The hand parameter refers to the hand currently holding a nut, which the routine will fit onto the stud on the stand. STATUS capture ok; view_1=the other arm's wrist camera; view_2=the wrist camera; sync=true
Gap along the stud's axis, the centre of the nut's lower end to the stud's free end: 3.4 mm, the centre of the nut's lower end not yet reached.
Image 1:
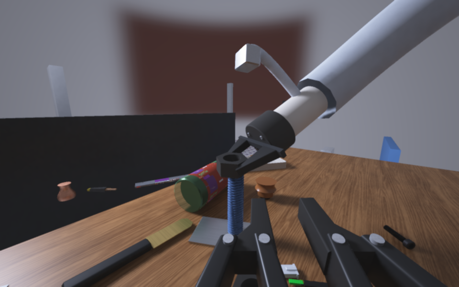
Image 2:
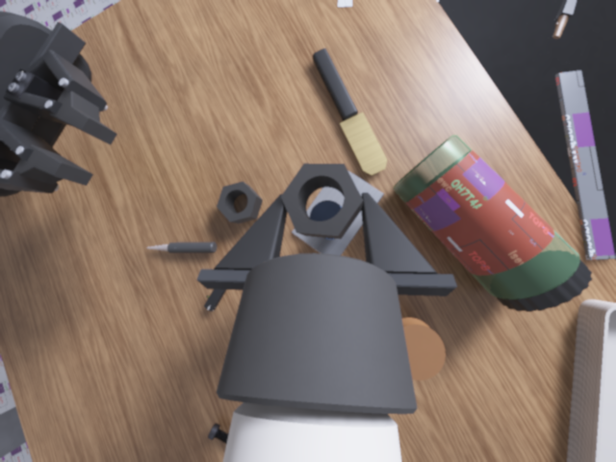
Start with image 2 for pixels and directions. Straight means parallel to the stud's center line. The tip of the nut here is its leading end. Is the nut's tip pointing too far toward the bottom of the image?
Yes
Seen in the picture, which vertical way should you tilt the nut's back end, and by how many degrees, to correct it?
Down, 3.0°
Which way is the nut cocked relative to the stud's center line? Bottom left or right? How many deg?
Right, 6.0°
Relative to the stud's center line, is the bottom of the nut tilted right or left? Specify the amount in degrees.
Right, 6.0°
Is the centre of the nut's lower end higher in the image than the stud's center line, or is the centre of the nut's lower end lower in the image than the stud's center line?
Higher
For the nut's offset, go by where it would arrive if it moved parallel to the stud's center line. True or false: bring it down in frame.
True
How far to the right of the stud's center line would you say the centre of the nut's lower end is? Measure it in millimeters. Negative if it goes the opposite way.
-0.7
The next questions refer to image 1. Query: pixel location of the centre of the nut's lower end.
(231, 171)
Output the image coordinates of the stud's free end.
(235, 172)
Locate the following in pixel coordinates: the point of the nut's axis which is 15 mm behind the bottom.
(231, 161)
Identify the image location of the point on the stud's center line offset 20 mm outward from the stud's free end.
(236, 159)
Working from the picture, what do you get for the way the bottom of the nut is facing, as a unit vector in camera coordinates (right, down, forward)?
[0.00, 0.95, 0.31]
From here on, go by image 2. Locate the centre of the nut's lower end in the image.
(325, 206)
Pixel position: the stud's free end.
(327, 217)
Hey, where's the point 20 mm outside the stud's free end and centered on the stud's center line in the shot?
(326, 213)
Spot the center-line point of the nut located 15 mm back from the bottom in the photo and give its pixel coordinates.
(321, 200)
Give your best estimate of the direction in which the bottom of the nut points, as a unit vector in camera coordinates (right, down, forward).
[0.20, 0.14, 0.97]
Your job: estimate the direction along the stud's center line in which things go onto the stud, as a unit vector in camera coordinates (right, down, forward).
[0.10, 0.08, 0.99]
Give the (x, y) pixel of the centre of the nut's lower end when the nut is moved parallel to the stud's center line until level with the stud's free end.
(326, 207)
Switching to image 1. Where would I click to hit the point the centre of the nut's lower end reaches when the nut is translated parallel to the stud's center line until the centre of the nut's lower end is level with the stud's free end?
(231, 173)
